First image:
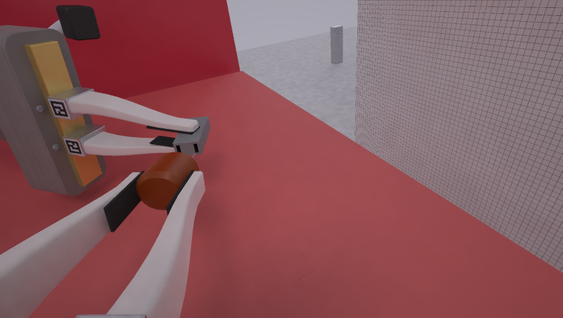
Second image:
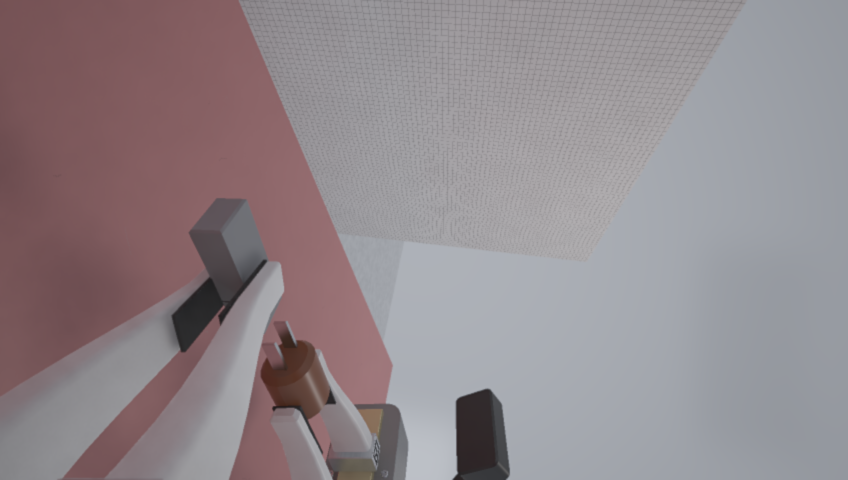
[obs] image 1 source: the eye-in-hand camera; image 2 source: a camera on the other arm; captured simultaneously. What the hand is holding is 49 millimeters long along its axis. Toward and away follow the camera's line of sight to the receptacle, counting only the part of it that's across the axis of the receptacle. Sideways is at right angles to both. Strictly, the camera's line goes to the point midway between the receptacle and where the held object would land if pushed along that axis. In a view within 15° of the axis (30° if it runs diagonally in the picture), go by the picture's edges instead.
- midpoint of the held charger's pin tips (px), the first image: [187, 157]
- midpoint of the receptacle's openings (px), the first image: [187, 149]
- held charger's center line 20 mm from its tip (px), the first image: [177, 170]
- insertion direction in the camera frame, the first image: [-0.09, -0.49, 0.87]
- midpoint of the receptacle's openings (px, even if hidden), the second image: [260, 314]
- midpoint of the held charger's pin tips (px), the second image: [274, 332]
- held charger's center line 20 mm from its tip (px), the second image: [288, 362]
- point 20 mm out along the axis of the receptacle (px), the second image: [273, 344]
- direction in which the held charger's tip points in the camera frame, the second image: [-0.13, -0.82, -0.56]
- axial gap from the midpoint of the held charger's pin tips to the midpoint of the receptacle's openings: 15 mm
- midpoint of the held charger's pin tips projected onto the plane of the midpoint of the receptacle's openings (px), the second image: [265, 309]
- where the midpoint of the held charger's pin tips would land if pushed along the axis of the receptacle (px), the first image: [191, 147]
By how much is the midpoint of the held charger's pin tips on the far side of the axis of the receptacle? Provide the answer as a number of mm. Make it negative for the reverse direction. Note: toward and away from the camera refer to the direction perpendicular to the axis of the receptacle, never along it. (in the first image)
-2
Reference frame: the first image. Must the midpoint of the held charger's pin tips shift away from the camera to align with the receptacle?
yes
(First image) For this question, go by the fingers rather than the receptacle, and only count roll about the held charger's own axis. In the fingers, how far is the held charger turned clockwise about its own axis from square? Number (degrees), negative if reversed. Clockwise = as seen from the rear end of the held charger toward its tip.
-2.6
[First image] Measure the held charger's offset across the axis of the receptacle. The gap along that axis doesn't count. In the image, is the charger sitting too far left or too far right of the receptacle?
Right
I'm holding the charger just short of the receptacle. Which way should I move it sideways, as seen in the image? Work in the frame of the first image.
Left.
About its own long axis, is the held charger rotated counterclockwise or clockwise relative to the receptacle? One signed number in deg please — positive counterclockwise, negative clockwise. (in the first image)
0.2
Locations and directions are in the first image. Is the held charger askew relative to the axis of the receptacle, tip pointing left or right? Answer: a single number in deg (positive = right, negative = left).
7.5
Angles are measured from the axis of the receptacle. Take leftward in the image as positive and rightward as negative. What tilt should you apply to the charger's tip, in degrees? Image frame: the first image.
7.5°
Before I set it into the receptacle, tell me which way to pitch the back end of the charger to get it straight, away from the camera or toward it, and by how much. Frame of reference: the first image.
Away from the camera by 2.8°
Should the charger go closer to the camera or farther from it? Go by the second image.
Closer
